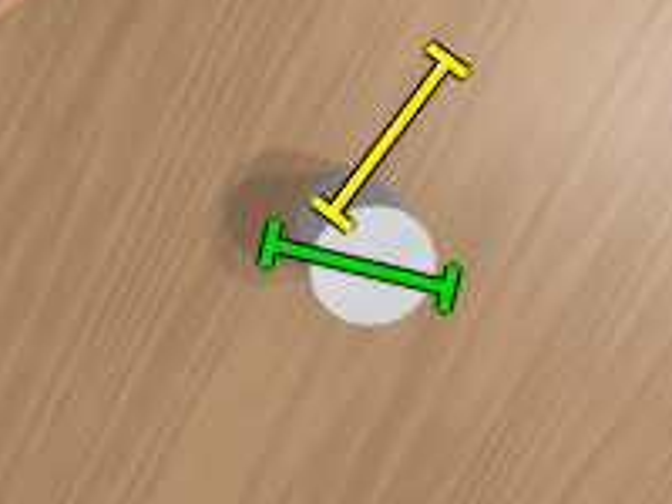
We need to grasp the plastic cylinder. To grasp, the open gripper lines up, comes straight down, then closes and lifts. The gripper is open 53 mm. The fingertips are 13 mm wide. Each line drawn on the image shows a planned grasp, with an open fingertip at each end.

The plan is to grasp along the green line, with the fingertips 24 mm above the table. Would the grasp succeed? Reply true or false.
true
